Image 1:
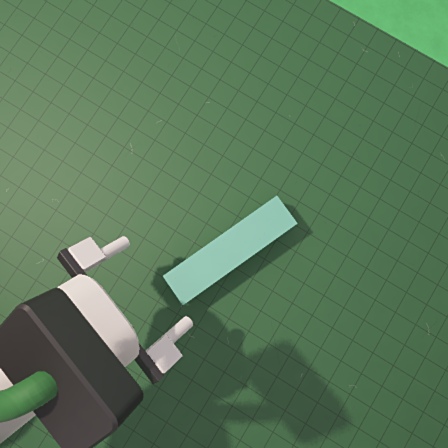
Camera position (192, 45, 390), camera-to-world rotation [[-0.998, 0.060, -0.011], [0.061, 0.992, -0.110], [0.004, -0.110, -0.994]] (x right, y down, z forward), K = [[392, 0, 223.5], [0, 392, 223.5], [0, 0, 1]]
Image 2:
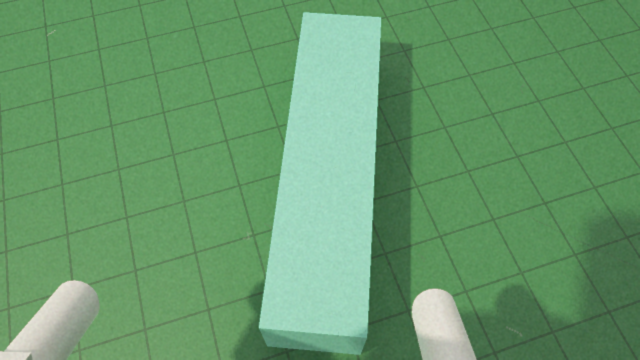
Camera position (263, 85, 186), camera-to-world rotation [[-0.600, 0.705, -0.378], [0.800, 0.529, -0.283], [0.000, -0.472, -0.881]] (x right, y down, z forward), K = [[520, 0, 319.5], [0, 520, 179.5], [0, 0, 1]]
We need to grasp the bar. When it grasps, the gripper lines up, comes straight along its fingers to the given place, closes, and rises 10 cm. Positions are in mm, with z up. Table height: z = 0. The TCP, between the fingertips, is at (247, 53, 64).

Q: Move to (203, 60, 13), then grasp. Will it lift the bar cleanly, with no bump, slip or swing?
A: Yes

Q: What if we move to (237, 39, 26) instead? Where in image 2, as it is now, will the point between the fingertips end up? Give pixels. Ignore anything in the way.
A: (253, 285)
